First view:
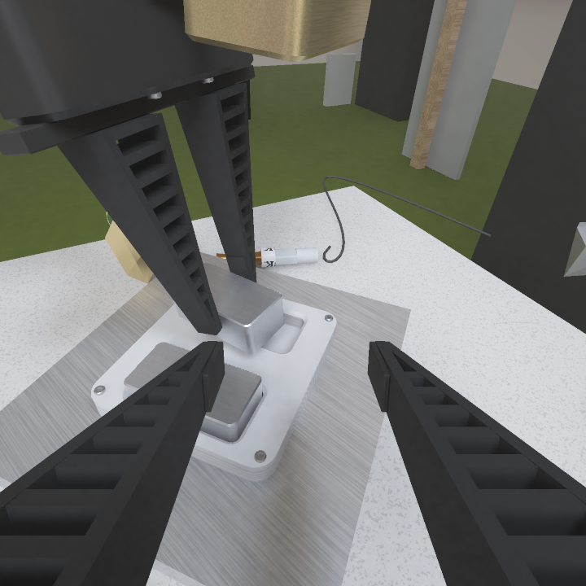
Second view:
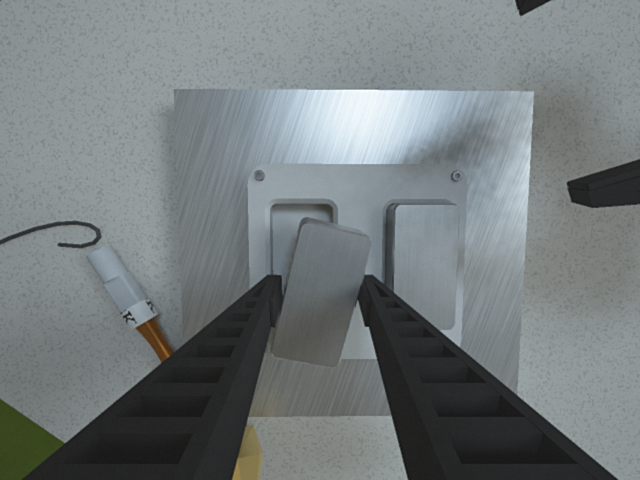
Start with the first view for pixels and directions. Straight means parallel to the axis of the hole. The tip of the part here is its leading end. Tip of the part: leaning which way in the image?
Right
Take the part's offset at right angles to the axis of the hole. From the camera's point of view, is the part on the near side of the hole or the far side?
The near side.
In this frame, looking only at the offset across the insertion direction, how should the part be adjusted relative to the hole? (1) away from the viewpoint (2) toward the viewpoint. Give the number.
1
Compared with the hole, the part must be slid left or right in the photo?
Right
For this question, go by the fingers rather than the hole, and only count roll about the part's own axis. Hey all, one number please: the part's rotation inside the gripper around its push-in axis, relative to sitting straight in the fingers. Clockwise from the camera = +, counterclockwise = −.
14°
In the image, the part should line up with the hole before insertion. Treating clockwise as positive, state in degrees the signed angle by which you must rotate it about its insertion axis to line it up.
-14°
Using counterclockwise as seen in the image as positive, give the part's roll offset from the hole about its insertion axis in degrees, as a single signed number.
-14
